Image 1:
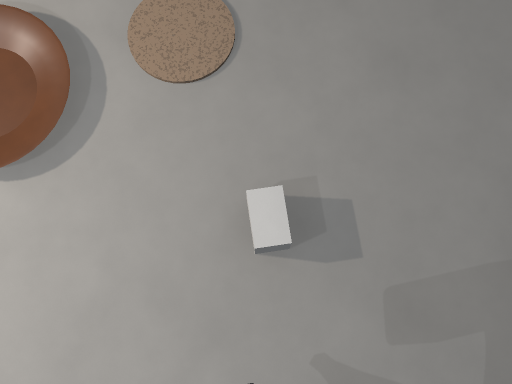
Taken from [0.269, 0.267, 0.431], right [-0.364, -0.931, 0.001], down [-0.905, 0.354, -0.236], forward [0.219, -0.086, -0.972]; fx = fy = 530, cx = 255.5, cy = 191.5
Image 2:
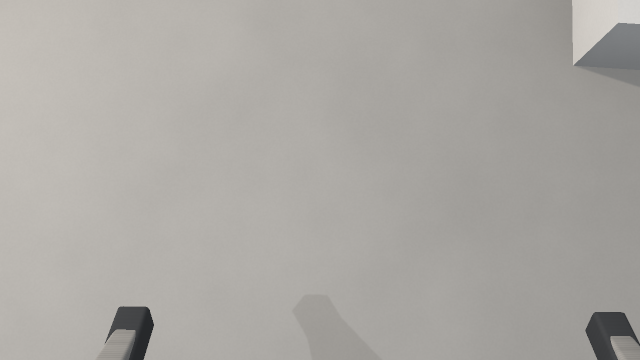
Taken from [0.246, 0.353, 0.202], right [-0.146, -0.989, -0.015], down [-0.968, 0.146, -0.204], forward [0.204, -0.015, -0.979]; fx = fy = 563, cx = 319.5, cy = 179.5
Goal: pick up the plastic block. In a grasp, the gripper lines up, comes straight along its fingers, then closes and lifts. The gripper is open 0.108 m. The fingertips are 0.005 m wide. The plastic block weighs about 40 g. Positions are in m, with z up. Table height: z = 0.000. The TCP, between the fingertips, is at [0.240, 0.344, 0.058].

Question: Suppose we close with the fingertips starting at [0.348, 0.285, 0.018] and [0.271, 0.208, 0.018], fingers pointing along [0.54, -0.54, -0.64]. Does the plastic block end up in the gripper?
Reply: No
